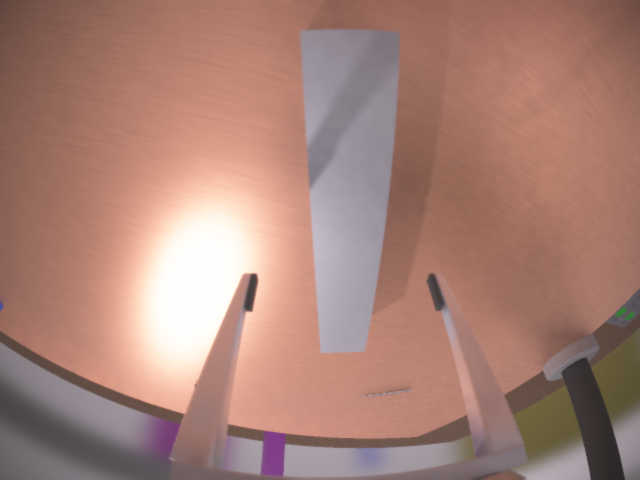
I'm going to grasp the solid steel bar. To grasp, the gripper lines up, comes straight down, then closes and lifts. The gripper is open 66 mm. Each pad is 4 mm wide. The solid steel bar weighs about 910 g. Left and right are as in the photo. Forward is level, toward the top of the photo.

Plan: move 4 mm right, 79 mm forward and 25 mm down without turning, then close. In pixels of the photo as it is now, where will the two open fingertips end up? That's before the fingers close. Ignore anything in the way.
(260, 43) and (457, 56)

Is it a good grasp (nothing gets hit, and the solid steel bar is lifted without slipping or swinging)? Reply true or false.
false
